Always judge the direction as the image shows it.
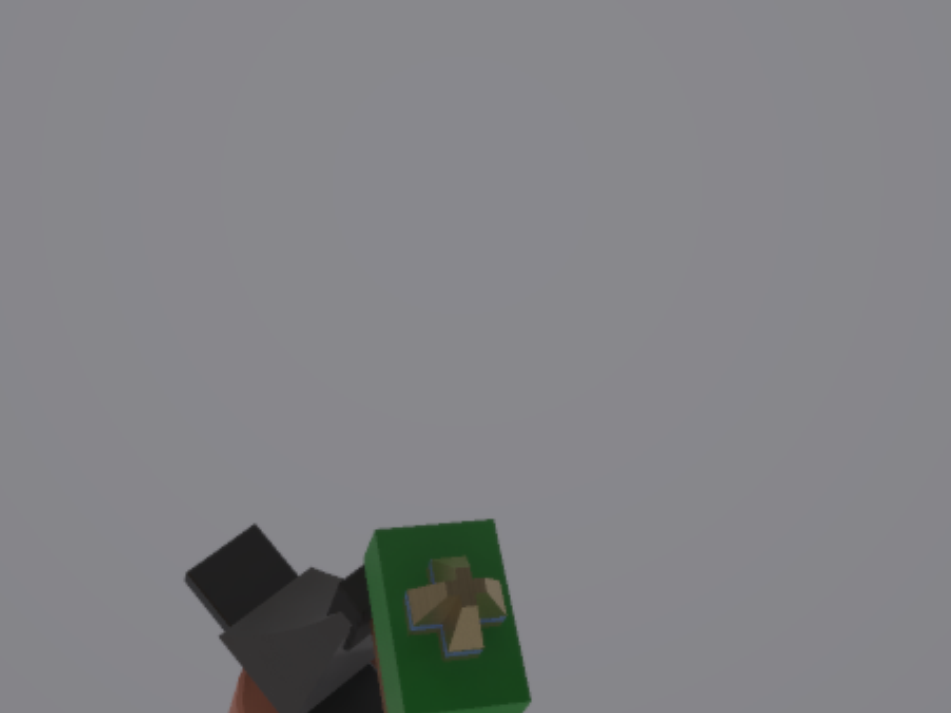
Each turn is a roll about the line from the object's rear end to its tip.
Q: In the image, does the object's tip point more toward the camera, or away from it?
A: toward
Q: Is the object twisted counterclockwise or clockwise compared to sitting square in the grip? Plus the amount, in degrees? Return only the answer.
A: clockwise, 31.8°
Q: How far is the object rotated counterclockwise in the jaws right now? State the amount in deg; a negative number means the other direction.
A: -31.8
